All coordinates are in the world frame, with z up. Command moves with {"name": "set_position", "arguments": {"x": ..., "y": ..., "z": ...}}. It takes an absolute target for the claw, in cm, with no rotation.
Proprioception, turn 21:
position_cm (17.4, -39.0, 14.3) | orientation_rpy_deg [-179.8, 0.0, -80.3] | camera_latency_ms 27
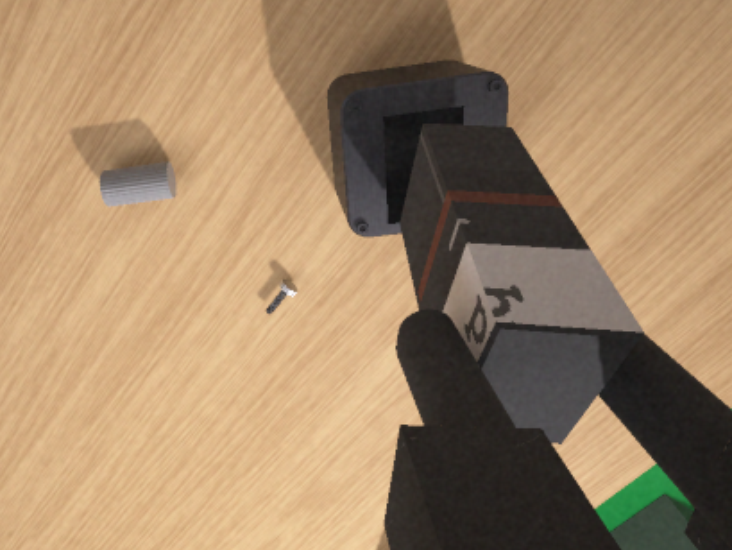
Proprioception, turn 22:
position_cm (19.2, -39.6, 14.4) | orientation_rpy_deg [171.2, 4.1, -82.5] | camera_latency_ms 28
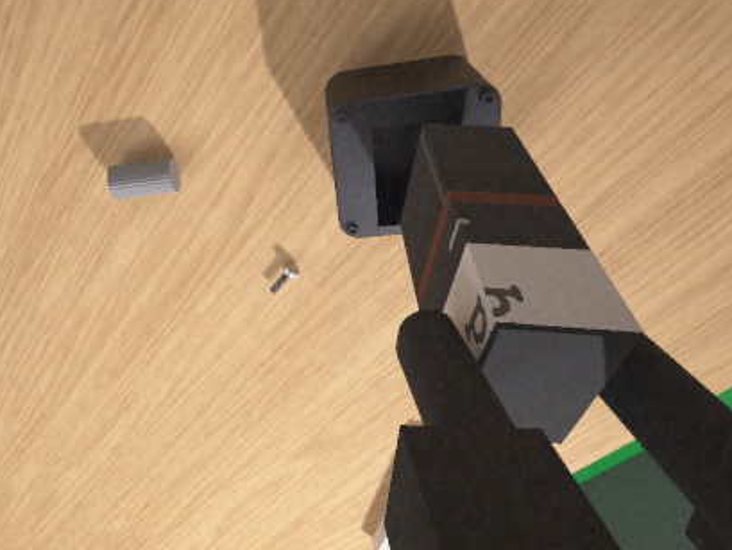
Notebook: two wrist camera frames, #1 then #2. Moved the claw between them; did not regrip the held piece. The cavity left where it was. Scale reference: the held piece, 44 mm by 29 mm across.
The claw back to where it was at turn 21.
{"name": "set_position", "arguments": {"x": 17.4, "y": -39.0, "z": 14.3}}
